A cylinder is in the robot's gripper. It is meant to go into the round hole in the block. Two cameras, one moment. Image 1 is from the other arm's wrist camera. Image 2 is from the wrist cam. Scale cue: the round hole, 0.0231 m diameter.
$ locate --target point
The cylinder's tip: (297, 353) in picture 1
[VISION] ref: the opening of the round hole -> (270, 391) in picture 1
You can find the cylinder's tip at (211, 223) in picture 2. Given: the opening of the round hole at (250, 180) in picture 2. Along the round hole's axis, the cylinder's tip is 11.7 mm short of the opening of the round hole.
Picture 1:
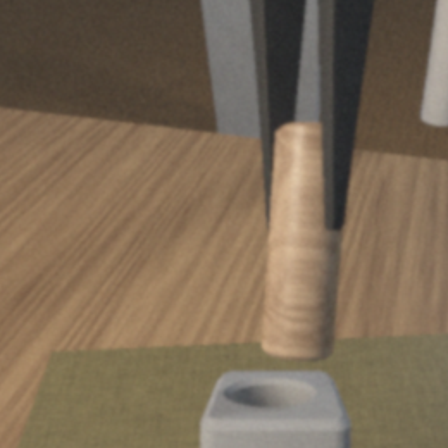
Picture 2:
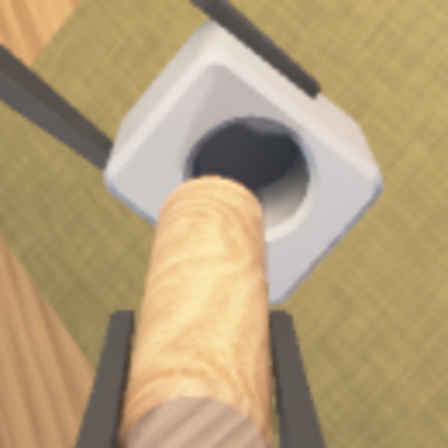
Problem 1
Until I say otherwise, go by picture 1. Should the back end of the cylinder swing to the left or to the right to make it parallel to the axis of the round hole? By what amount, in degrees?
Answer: 3.9° left
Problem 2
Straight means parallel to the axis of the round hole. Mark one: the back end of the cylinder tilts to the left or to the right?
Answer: right
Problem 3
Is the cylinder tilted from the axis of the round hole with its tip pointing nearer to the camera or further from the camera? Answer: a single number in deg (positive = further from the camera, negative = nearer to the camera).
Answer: -1.4
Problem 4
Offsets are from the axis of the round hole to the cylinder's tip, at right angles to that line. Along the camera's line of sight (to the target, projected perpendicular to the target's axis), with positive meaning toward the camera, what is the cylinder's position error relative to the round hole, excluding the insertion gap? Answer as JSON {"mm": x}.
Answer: {"mm": 3.4}
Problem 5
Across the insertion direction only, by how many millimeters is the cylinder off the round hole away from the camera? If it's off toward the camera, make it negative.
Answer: -3.4 mm
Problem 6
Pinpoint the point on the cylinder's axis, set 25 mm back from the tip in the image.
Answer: (304, 261)
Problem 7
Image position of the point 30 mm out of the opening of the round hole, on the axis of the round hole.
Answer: (270, 285)
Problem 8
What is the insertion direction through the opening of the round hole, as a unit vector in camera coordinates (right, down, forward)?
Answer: [0.00, 0.99, 0.11]
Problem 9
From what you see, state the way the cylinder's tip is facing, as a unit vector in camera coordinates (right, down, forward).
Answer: [-0.07, 0.99, 0.09]
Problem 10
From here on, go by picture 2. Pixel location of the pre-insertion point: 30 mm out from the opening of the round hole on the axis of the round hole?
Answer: (256, 250)
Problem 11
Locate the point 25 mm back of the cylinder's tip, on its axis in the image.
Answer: (206, 300)
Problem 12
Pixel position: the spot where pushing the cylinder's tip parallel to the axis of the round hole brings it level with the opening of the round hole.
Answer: (212, 198)
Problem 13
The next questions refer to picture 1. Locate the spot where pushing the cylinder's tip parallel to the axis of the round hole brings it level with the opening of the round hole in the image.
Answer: (297, 395)
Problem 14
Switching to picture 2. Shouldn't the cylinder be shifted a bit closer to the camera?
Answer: Yes
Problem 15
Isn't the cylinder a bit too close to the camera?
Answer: No
